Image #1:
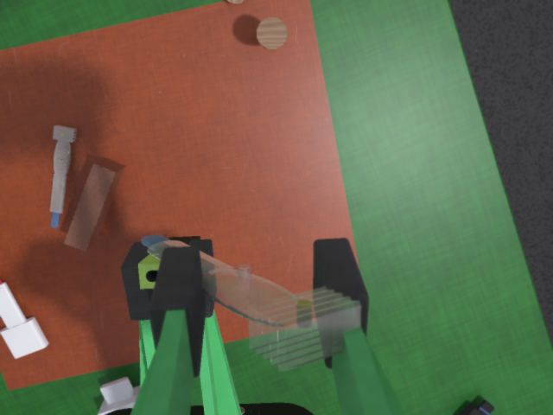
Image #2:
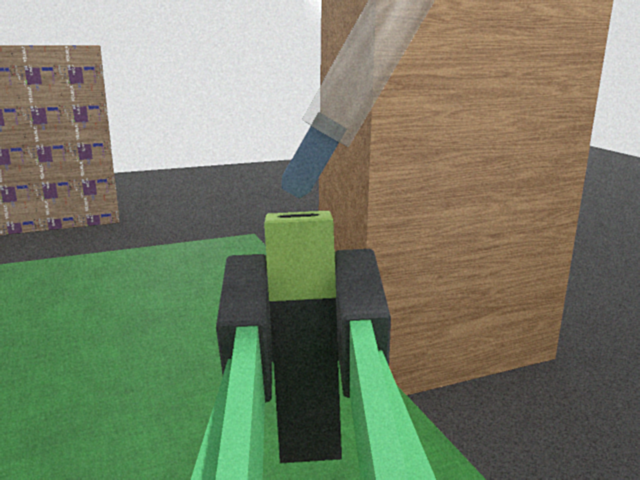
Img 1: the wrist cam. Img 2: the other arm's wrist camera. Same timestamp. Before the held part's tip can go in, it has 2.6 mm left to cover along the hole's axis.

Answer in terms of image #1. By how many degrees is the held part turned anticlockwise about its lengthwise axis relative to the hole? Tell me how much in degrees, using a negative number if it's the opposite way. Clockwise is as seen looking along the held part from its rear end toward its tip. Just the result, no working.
0

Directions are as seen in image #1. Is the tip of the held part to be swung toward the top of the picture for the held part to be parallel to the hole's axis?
No

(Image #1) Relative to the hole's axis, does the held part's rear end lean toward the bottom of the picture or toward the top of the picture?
Down

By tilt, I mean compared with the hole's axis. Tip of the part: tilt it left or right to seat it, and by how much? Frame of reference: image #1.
Right by 32°

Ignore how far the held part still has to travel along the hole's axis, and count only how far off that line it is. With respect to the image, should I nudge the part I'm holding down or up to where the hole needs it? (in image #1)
down

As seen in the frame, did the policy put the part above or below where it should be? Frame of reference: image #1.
Above

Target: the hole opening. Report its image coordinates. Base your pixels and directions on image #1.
[158, 275]

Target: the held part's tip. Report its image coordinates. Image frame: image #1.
[149, 238]

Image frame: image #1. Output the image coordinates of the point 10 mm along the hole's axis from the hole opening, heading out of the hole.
[150, 284]

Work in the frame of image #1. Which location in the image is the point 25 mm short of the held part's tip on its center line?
[180, 255]

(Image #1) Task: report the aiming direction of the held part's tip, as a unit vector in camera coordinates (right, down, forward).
[-0.54, -0.14, 0.83]

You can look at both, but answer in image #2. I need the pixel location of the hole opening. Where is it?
[298, 215]

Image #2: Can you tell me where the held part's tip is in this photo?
[290, 193]

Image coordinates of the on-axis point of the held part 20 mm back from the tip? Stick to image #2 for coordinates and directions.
[340, 107]

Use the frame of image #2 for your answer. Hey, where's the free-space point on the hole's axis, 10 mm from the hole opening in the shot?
[295, 161]

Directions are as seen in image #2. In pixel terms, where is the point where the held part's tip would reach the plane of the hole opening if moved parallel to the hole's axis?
[291, 205]

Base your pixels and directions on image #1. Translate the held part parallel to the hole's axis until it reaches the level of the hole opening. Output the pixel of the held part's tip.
[151, 237]

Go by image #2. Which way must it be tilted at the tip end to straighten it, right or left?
right

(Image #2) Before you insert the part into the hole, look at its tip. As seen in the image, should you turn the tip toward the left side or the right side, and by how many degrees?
The right side, 32 degrees
